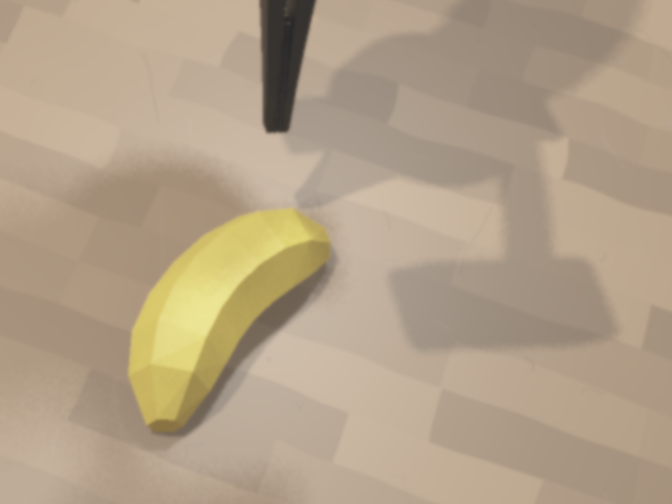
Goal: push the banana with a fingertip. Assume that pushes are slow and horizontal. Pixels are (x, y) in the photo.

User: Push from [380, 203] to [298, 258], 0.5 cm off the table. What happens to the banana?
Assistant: It slides along with almost no turn.

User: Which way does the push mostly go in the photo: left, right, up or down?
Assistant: left
